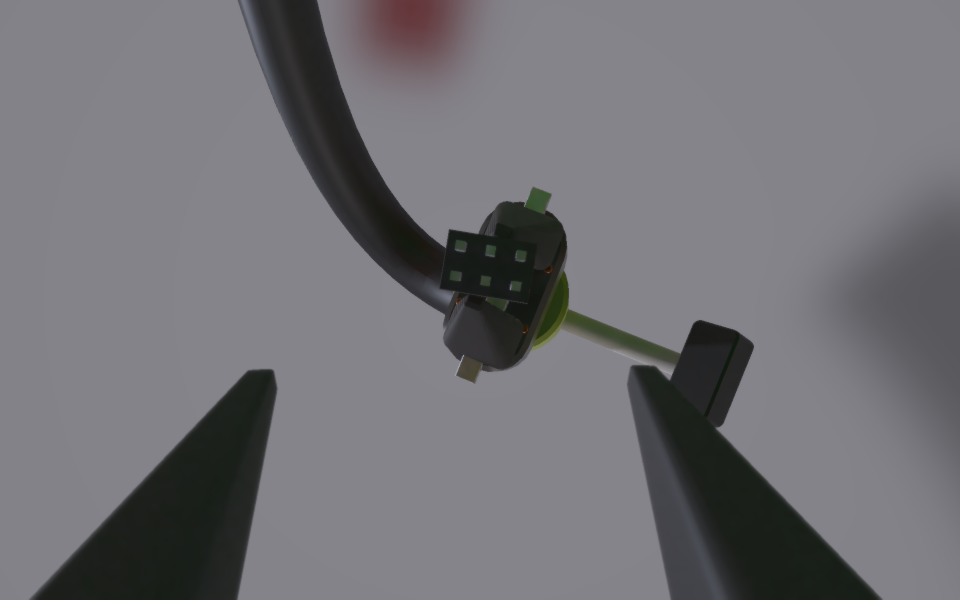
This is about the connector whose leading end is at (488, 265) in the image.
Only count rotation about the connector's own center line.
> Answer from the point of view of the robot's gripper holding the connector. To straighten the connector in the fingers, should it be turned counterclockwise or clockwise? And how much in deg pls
13° counterclockwise

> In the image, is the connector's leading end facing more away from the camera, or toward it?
Toward
